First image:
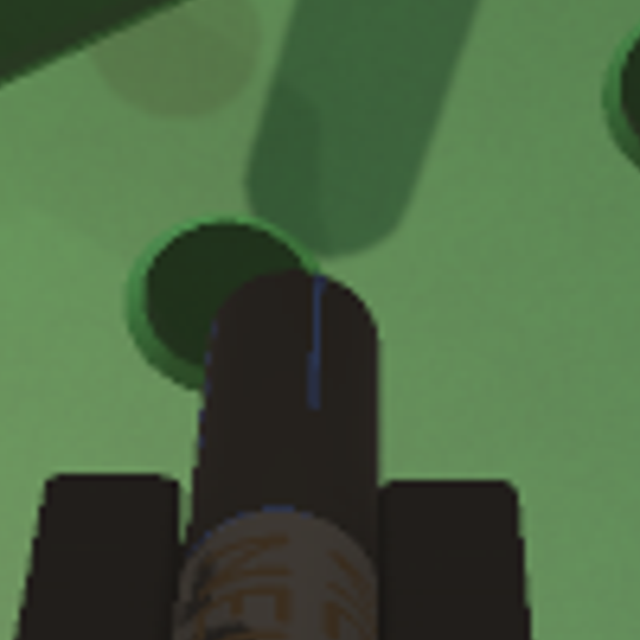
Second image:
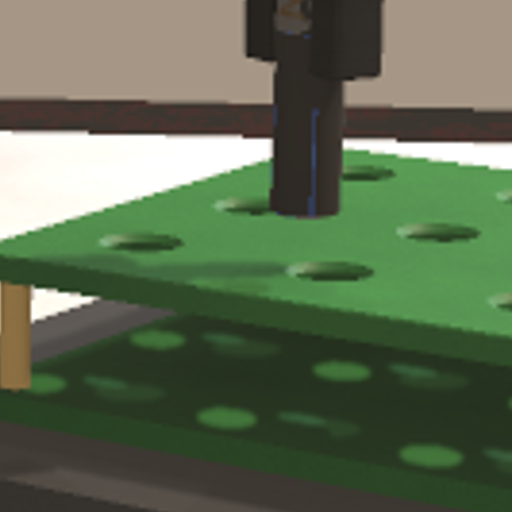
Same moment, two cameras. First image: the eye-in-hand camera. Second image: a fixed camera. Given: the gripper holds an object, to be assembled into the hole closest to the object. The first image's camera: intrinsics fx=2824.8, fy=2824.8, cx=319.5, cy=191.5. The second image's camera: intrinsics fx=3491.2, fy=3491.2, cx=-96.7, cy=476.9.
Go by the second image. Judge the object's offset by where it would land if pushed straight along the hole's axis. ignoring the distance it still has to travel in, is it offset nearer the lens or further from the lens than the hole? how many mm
further from the lens, 3 mm

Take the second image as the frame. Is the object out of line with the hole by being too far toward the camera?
No

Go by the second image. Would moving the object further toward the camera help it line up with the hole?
Yes

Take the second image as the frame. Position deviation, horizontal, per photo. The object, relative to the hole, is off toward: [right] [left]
Left
